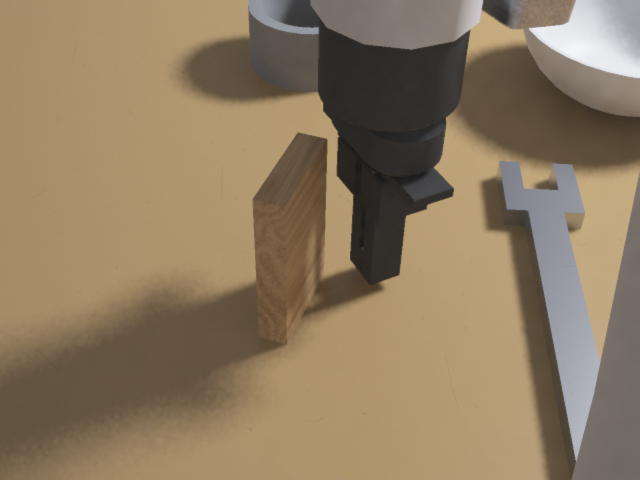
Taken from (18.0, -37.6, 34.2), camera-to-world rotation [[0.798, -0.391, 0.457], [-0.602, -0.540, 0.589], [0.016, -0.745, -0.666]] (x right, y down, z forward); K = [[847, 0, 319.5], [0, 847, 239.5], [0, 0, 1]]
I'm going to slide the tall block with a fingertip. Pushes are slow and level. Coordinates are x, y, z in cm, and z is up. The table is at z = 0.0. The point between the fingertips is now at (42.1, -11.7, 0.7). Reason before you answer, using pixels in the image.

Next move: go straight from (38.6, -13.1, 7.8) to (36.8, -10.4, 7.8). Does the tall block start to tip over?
Center of mass: (292, 240)
Path: (346, 208) to (284, 194)
The push is 7.8 cm up, and the edge of the base is 0.8 cm past the center of mass.
Tipping takes table friction over about 0.1, and most tables have more.
Answer: Yes
